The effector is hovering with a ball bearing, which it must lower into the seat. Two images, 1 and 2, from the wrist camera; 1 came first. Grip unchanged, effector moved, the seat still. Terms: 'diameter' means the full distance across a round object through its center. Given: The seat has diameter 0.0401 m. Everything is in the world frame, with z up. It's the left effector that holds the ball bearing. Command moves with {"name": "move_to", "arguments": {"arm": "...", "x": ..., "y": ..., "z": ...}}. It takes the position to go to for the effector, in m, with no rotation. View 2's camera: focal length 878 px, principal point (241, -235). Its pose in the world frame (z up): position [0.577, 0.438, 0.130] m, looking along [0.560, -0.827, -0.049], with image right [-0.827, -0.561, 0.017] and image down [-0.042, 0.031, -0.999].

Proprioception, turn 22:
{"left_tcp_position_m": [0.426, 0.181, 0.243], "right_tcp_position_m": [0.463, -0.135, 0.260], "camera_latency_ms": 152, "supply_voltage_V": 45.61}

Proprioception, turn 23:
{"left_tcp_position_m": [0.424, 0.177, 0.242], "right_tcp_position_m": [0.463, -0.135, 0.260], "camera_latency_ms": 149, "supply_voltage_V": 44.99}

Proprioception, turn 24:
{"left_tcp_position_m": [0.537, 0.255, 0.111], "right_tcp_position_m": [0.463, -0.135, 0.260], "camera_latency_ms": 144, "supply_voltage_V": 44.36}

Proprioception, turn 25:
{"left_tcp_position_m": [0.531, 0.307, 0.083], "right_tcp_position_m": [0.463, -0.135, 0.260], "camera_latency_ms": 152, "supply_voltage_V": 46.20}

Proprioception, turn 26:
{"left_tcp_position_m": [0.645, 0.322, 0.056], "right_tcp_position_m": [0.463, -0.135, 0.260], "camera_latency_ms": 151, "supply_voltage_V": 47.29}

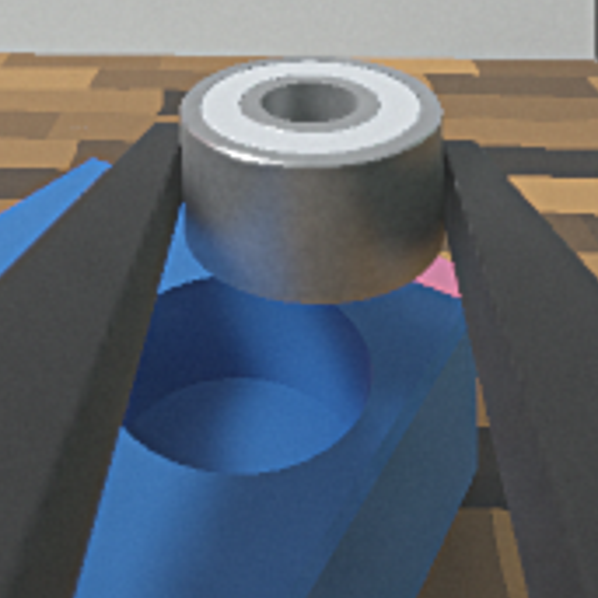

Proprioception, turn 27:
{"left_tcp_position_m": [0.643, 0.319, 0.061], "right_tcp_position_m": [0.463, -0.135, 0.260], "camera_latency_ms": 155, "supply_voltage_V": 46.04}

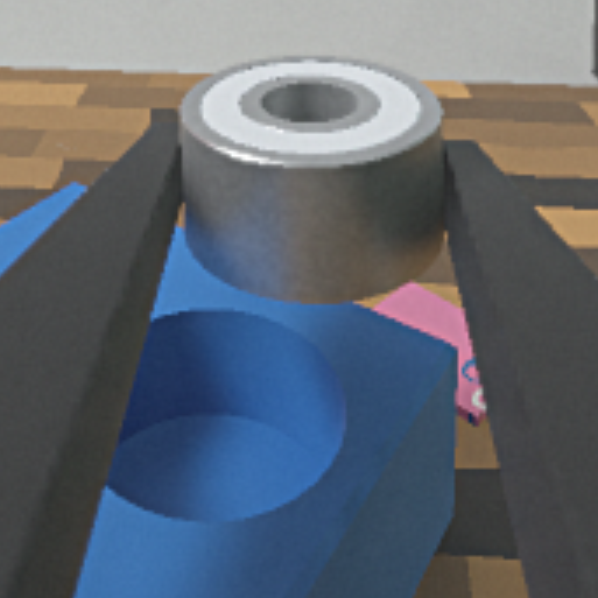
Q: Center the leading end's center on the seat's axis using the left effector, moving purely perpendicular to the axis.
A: {"name": "move_to", "arguments": {"arm": "left", "x": 0.652, "y": 0.332, "z": 0.061}}
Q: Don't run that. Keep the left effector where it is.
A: {"name": "move_to", "arguments": {"arm": "left", "x": 0.643, "y": 0.319, "z": 0.061}}
